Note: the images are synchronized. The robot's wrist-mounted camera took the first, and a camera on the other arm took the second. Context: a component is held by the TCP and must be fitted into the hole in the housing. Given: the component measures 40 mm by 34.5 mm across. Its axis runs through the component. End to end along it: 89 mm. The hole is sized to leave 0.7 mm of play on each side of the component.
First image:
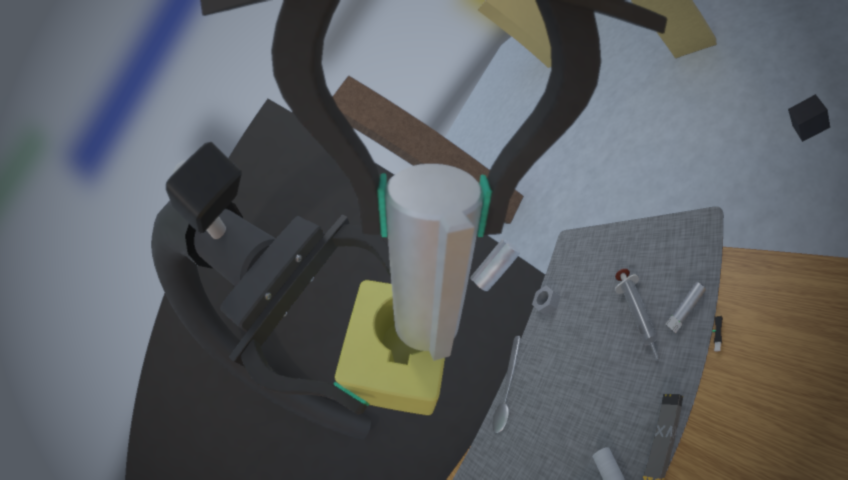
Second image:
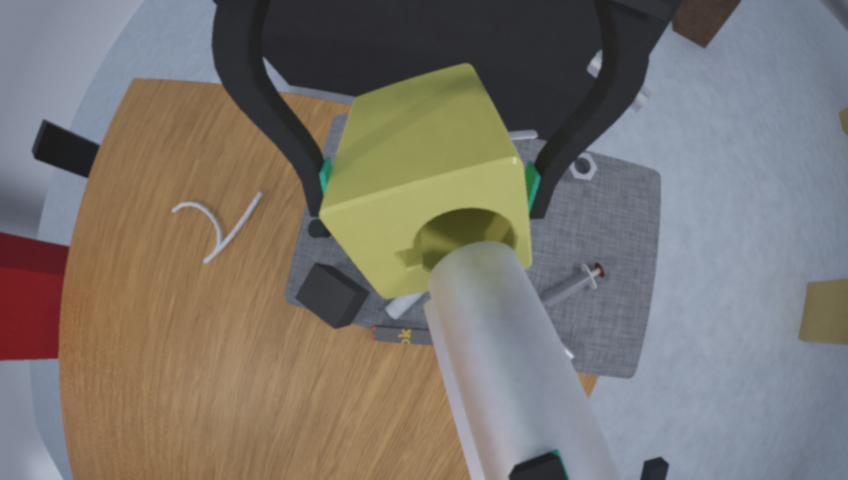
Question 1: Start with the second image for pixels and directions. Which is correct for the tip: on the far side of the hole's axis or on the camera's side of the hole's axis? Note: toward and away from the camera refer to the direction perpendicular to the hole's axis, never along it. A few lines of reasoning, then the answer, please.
The second image: tip at [472, 272], hole at [465, 247]
The first image: tip at [426, 324], hole at [406, 323]
Let g be the gap along the axis, d the offset away from the second image's camera, and s the offset to the right in the second image
s ≈ 1.2 mm
In the second image it looks 9.7 mm out along the axis: 0.77 g + 0.63 d = 9.7
In the first image it looks 11.1 mm across the axis (right is positive): 0.93 d + 0.37 s = 11.1
Solving: g = 3.2 mm, d = 11.5 mm
So: Far side
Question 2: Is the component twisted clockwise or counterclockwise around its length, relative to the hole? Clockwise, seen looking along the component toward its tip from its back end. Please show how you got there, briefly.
Across its tip, its midline runs from [437, 300] to [511, 241]
Matched to the hole, that would run from [425, 290] to [518, 254]
So it's rolled about 28° counterclockwise
So: Counterclockwise
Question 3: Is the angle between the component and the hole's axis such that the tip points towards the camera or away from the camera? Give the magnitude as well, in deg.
2° away
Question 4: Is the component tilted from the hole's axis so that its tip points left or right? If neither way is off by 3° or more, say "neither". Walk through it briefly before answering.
Tip at [472, 272]
50 mm back along its center line: [522, 398]
If it were straight, that would be at [491, 407]
The difference has a component of 31.5 px right
At about 3.39 px/mm, that's 31.5 / 3.39 = 9.3 mm
Its back end leans asin(9.3 / 50) = 11° that way, so its tip points left
So: Left
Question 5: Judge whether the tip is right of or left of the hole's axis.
Right
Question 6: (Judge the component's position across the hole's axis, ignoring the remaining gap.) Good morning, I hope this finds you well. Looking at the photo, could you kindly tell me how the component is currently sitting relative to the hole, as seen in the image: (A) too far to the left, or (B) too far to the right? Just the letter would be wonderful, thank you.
B
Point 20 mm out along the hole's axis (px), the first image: [404, 308]
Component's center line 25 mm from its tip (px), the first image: [428, 297]
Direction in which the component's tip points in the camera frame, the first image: [-0.02, 0.73, 0.68]
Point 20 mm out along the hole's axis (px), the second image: [472, 296]
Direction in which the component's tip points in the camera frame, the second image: [-0.22, -0.68, 0.70]
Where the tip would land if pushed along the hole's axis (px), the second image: [471, 265]
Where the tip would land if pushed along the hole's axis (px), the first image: [426, 326]
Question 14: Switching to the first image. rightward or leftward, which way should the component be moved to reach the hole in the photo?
leftward
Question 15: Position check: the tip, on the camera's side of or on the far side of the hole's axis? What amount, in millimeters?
2.3 mm to the camera's side
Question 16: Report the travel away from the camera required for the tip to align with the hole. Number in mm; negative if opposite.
2.3
